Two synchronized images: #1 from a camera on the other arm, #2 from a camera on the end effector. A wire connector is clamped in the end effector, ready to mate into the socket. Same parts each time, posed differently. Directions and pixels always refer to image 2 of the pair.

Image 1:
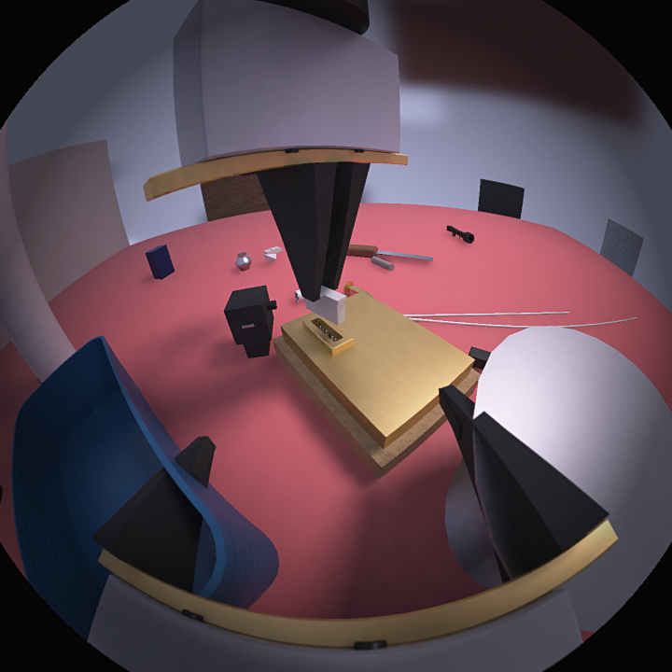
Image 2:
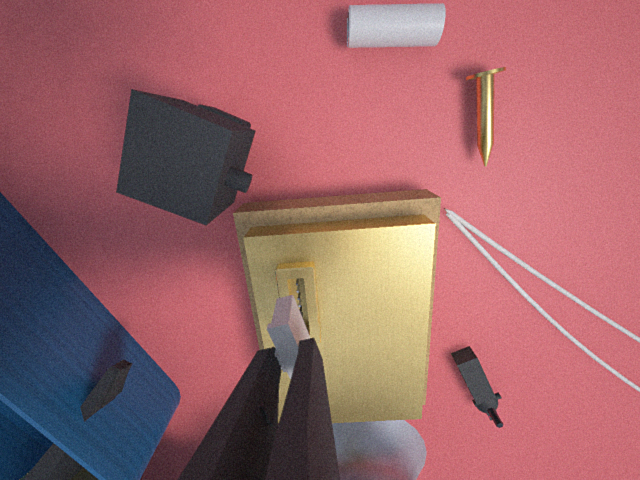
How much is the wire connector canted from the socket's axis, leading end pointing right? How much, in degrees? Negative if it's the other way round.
-1
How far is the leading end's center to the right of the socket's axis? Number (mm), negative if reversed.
0.0
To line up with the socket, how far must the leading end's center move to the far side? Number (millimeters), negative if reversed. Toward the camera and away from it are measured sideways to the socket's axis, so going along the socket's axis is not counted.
0.0
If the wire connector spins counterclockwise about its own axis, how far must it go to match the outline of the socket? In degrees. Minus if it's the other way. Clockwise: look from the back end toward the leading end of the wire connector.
-12
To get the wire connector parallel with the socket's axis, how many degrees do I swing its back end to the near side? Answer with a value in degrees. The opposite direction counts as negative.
2
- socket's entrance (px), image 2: (299, 308)
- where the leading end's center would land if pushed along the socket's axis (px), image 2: (299, 308)
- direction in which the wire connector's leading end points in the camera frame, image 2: [0.00, -0.40, 0.92]

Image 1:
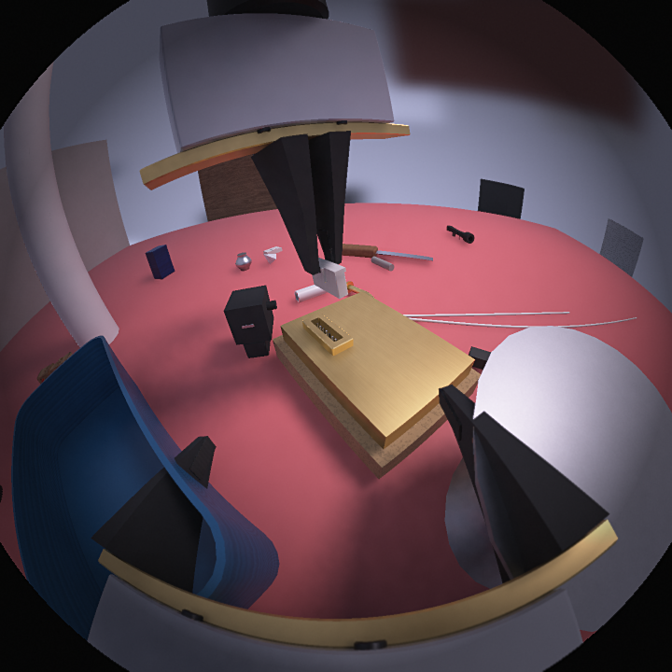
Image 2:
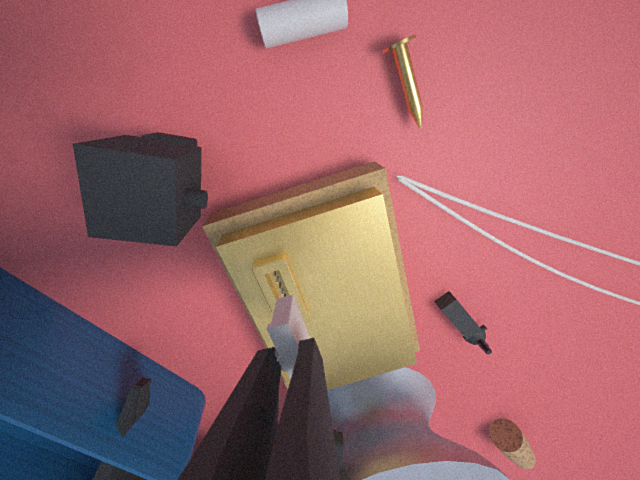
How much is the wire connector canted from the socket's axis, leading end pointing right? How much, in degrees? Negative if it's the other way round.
6
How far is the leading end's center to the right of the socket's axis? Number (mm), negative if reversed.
5.1
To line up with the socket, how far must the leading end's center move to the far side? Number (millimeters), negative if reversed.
3.7
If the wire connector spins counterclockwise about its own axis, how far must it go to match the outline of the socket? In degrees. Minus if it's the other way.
0
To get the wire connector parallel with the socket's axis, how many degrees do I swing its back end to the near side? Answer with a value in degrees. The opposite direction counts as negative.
-1
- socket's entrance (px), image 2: (282, 296)
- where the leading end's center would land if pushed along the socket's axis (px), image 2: (295, 288)
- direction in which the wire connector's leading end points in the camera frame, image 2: [0.00, -0.40, 0.92]
